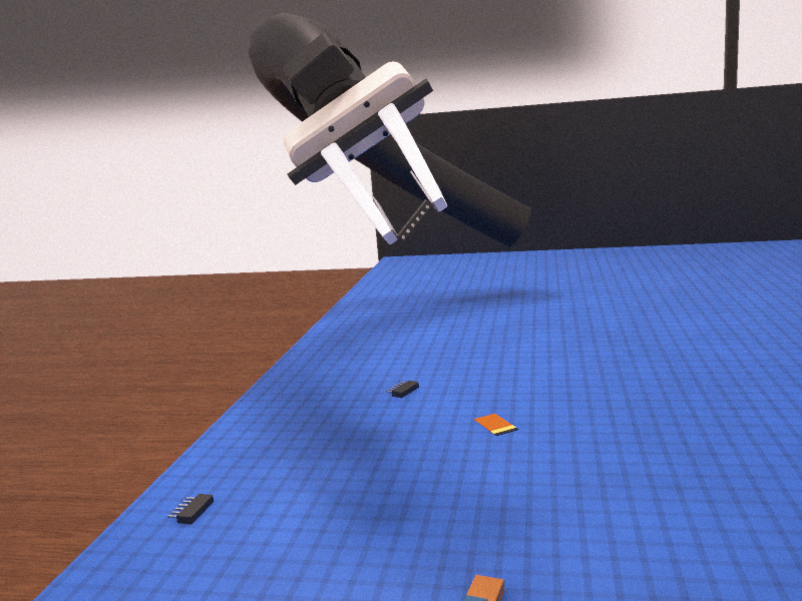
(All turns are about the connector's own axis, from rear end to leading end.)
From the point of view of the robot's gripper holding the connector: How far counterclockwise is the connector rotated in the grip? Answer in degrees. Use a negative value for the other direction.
-18
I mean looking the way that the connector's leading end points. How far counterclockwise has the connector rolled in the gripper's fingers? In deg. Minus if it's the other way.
-18
